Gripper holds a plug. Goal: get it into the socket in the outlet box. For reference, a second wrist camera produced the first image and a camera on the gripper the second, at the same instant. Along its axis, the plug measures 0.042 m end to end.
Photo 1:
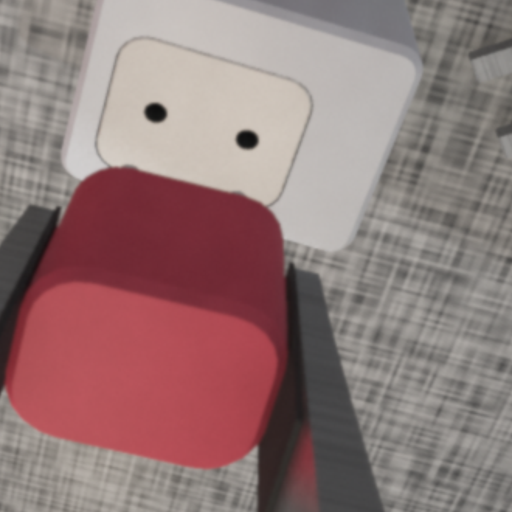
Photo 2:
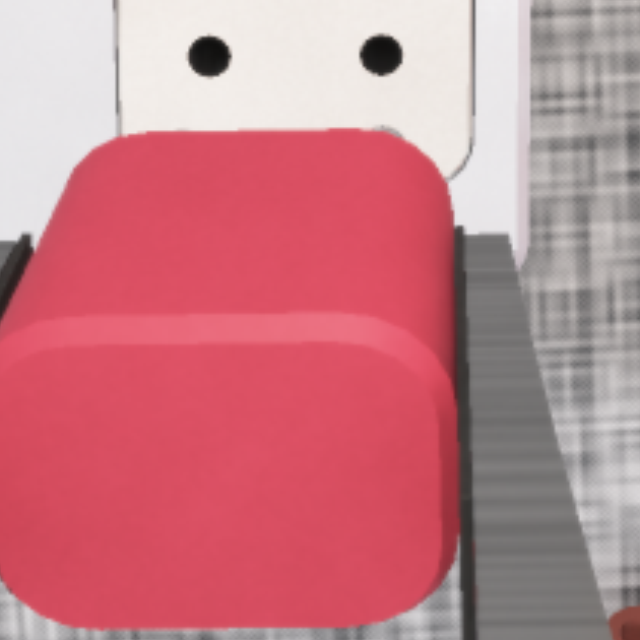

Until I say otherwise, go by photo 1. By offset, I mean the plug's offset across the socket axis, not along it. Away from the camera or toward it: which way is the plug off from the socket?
toward

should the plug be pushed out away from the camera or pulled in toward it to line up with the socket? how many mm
pushed out away from the camera, 1 mm

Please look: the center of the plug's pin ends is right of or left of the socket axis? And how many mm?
0 mm

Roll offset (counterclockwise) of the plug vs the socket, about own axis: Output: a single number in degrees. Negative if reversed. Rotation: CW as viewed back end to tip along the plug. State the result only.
1

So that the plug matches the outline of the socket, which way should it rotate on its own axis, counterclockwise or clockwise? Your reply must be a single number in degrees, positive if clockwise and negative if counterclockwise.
1

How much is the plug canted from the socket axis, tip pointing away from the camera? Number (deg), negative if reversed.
6

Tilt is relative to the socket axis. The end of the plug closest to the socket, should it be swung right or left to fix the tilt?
It should be swung right.
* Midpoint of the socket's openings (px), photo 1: (201, 126)
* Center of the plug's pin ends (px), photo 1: (183, 187)
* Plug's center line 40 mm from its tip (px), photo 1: (146, 366)
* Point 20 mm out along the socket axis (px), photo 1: (184, 189)
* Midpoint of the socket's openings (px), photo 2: (295, 55)
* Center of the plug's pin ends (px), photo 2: (284, 145)
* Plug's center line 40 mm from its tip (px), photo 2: (218, 467)
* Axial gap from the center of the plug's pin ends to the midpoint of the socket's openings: 21 mm
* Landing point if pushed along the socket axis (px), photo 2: (298, 63)
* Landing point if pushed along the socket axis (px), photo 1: (201, 122)
